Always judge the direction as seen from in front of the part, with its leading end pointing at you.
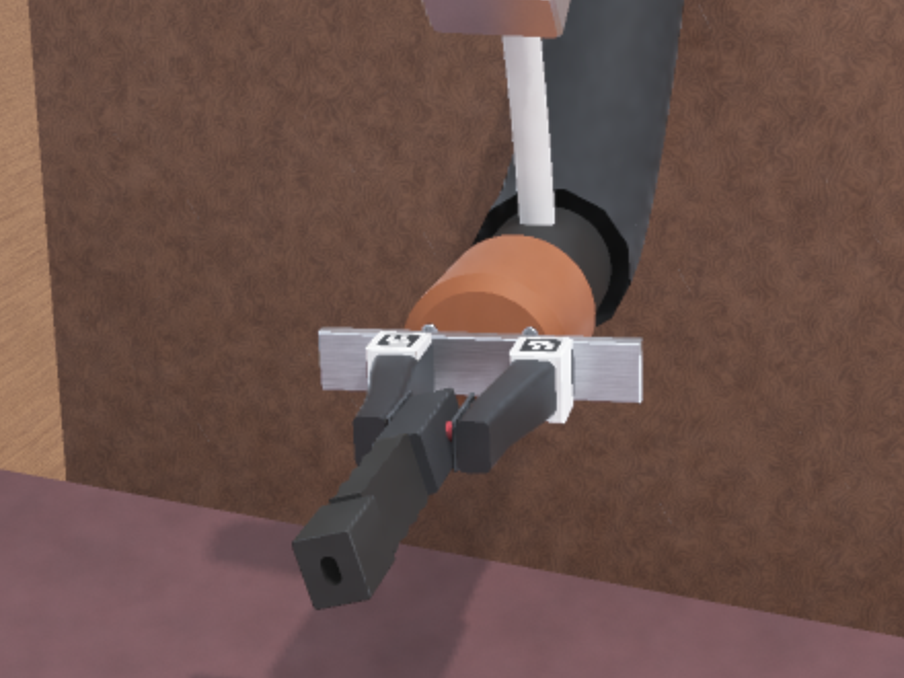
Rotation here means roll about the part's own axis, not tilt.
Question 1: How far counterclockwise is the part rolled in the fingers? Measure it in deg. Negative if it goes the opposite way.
15
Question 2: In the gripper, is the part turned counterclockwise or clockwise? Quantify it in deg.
counterclockwise, 15°
